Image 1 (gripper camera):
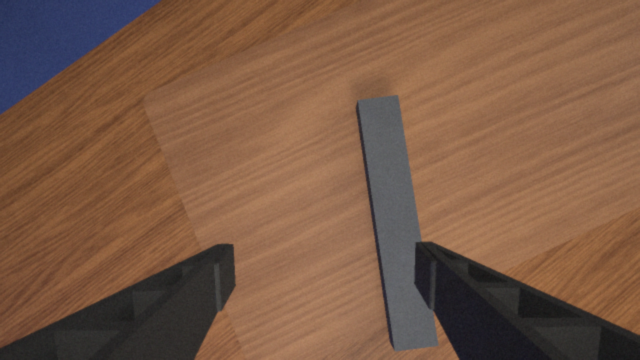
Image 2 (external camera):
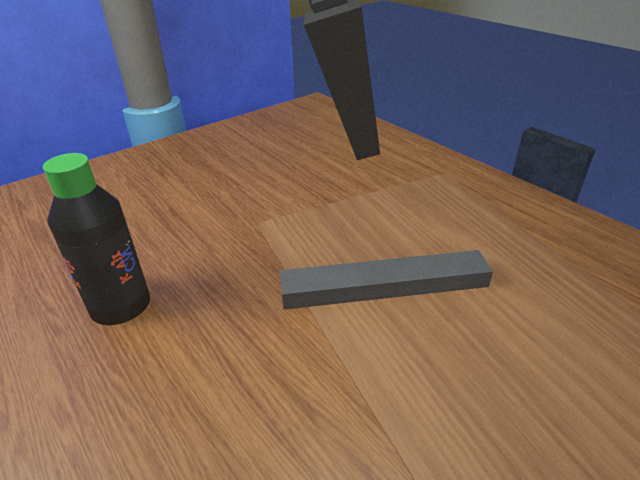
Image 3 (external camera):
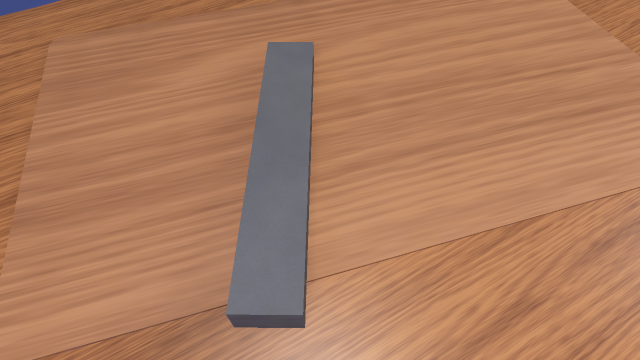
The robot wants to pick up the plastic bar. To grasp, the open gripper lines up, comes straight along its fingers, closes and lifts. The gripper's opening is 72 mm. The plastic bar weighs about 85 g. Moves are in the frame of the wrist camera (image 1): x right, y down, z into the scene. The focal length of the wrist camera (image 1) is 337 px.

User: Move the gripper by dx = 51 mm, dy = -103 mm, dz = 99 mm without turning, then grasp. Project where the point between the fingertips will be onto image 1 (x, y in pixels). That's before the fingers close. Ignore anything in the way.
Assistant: (396, 80)

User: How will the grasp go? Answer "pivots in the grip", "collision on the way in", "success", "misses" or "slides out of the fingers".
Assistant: misses
